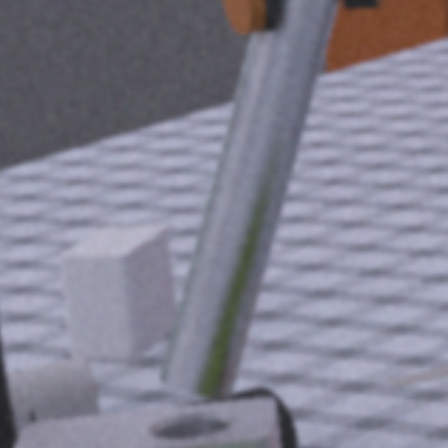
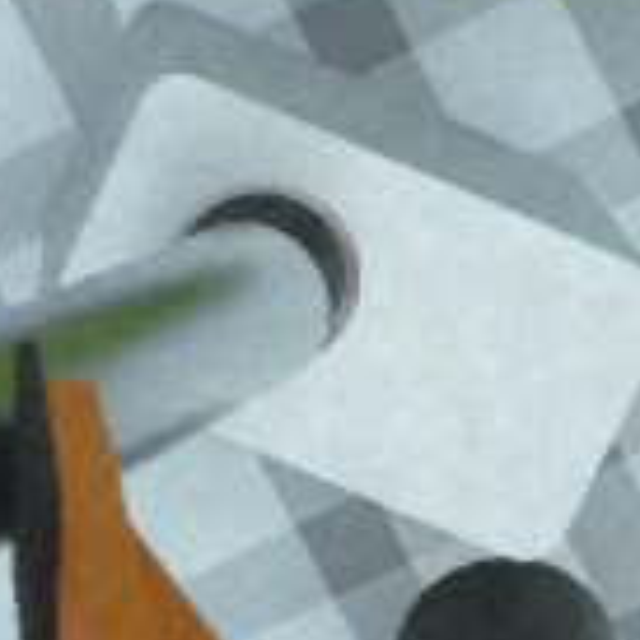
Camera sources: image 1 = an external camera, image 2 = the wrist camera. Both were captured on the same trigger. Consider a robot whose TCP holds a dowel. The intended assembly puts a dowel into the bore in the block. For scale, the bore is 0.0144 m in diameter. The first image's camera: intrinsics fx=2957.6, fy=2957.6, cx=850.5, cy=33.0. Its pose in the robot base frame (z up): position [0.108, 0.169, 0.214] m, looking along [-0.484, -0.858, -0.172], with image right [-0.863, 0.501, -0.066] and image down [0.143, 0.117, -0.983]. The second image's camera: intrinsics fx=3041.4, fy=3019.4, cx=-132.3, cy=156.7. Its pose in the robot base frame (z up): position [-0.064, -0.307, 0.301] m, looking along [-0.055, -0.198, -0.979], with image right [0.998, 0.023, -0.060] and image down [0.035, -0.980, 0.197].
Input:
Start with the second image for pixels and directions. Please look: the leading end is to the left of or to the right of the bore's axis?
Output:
Left
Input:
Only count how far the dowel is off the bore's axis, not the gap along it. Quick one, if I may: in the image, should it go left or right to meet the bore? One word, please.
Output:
right
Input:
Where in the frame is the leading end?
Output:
(244, 306)
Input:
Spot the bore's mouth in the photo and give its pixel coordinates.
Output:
(260, 278)
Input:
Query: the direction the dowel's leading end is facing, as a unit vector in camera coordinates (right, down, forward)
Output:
[0.39, -0.09, 0.91]
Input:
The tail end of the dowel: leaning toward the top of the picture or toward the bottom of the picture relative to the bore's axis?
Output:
Up
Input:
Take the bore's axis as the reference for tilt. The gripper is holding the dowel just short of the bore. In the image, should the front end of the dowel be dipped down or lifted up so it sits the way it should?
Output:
up
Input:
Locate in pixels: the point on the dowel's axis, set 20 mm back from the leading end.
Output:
(170, 342)
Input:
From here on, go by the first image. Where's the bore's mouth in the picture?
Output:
(192, 425)
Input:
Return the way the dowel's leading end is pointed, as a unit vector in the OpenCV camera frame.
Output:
[-0.27, 0.96, 0.07]
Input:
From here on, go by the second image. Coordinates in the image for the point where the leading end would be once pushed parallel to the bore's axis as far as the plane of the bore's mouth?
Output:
(239, 286)
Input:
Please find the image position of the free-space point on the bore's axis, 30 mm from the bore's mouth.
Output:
(287, 373)
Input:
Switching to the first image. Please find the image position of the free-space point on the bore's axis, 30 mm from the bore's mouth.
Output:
(175, 272)
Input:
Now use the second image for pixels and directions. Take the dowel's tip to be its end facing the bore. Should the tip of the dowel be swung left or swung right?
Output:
It should be swung left.
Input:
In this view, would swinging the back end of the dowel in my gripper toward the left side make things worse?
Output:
Yes
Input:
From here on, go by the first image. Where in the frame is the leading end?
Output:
(195, 386)
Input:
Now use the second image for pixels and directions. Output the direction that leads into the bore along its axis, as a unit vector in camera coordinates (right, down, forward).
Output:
[0.06, -0.20, 0.98]
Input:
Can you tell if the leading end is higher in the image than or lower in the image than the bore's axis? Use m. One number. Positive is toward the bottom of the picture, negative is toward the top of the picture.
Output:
0.0007
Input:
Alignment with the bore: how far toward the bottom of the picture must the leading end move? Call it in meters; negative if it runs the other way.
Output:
-0.0007
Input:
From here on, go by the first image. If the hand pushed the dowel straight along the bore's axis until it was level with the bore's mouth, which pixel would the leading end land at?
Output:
(199, 422)
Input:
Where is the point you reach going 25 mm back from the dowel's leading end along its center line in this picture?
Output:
(229, 260)
